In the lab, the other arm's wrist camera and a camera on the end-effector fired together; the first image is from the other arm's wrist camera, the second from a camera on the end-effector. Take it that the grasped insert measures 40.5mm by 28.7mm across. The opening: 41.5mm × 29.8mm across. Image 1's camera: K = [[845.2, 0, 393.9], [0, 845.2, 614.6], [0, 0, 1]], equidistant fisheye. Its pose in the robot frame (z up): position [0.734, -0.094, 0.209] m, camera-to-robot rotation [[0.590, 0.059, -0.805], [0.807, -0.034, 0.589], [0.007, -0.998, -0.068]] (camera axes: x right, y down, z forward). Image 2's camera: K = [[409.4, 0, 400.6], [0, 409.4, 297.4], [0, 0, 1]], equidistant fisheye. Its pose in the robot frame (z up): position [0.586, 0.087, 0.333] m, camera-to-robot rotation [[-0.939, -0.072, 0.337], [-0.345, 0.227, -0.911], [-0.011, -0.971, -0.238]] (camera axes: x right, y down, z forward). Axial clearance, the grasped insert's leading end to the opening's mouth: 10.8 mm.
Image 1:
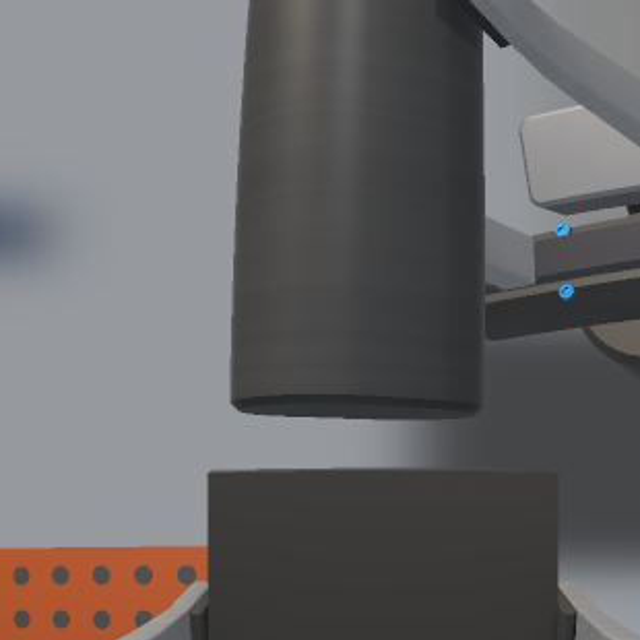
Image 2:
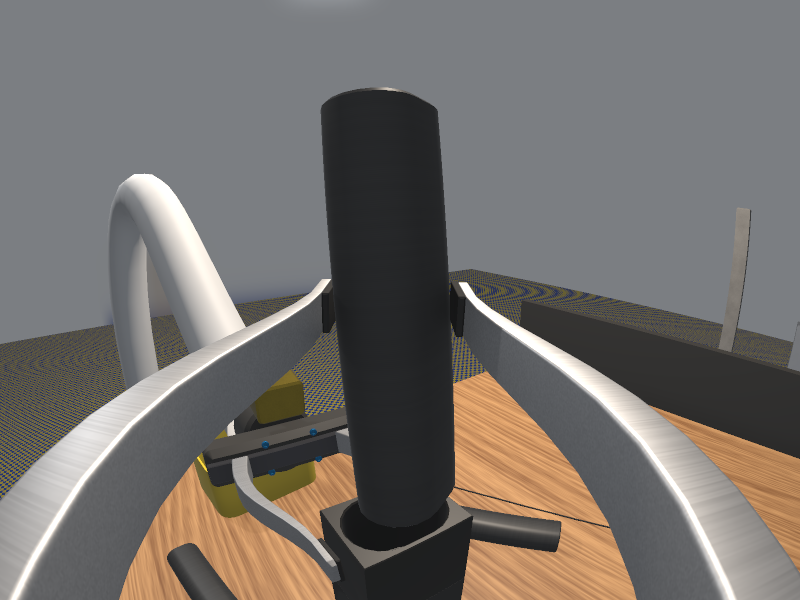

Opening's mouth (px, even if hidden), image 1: x=384, y=479
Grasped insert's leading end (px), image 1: x=359, y=412
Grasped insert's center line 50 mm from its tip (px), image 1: x=364, y=117
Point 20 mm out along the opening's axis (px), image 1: x=384, y=351
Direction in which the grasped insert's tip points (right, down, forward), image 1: [-0.01, 0.99, 0.16]
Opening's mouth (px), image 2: x=395, y=515
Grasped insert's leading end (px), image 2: x=408, y=494
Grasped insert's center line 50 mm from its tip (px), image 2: x=399, y=365
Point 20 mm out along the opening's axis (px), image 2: x=394, y=474
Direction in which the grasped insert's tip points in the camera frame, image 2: [0.07, 0.98, 0.17]
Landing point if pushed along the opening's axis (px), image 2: x=408, y=515
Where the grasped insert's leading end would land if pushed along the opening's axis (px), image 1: x=358, y=481

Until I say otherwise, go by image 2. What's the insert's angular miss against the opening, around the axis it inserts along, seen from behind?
27 degrees counterclockwise

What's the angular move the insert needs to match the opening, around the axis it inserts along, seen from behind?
27 degrees clockwise

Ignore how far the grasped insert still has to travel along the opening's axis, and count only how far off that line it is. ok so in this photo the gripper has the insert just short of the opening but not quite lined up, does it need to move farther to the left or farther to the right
farther to the left

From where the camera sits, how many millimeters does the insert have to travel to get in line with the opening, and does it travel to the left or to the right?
4.8 mm, to the left

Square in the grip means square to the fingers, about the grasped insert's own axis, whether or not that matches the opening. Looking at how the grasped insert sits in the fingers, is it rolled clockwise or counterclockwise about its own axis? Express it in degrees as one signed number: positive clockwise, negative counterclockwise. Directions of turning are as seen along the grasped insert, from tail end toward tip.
+30

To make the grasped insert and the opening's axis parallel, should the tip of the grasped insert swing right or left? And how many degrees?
Left, 3 degrees

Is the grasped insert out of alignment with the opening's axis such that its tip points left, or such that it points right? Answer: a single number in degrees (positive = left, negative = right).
-3

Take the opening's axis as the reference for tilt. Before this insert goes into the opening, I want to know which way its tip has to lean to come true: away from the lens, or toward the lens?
Away from the lens

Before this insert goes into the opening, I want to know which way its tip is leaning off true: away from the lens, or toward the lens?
Toward the lens

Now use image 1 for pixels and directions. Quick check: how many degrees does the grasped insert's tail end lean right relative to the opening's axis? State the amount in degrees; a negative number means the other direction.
+1
